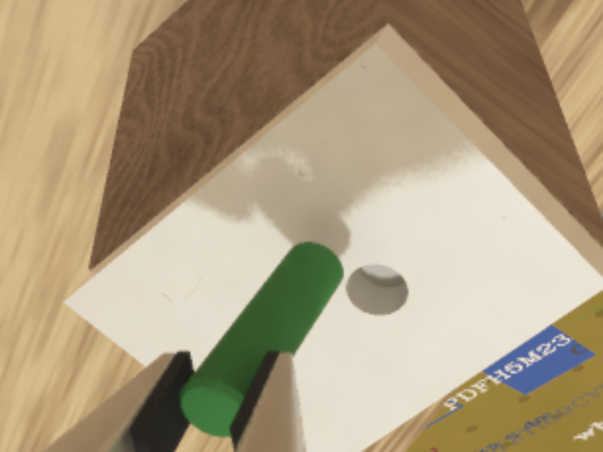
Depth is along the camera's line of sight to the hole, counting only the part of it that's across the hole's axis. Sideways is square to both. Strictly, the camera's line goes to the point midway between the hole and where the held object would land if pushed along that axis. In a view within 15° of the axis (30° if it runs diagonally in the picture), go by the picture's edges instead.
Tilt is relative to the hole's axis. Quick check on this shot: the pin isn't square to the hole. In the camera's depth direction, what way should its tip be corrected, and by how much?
Away from the camera, 4°
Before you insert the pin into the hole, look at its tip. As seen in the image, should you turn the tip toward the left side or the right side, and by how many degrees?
The left side, 8 degrees
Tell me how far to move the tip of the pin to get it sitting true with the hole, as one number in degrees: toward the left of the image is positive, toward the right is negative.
8°
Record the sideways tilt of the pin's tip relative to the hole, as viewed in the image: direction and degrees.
Right, 8°
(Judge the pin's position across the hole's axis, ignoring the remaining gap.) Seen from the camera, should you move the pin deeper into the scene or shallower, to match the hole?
Deeper
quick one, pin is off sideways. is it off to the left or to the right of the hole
to the left
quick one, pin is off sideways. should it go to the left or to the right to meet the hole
to the right
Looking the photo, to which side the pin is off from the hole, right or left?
Left
